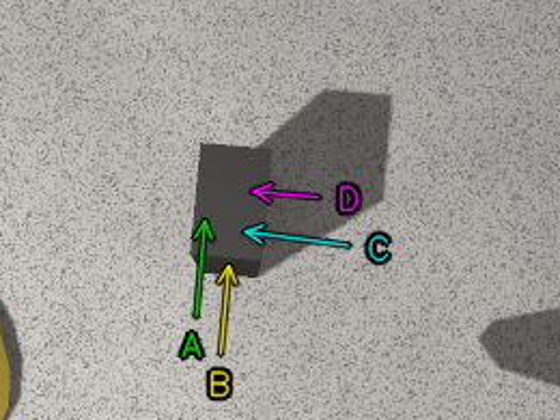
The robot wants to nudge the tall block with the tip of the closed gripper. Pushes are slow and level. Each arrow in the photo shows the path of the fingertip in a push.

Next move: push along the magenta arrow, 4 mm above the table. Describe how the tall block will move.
It slides, and turns counterclockwise by about 20° (seen from above).
